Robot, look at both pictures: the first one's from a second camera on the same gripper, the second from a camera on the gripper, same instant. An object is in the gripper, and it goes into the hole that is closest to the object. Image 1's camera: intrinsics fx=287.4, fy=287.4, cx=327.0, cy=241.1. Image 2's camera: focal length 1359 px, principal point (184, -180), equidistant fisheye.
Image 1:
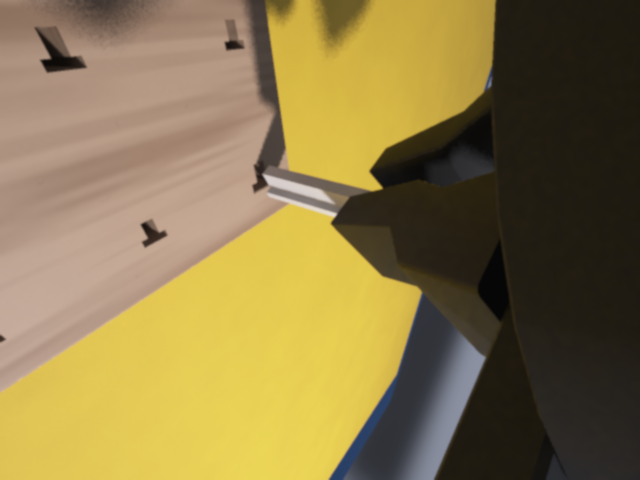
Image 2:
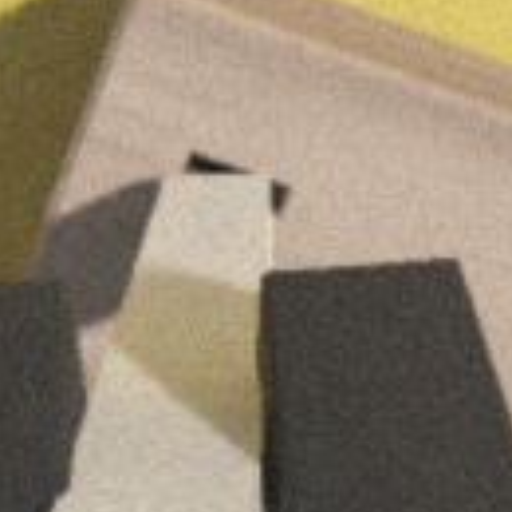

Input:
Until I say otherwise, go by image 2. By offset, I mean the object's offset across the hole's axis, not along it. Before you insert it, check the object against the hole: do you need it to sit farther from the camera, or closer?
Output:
Farther

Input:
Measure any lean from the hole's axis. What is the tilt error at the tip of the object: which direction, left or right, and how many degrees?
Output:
Right, 2.5°

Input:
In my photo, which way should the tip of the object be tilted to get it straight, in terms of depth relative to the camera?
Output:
Toward the camera

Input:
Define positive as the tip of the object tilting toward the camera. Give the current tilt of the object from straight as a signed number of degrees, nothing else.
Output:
-2.3

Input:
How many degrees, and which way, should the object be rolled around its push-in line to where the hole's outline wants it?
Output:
22.7° clockwise.
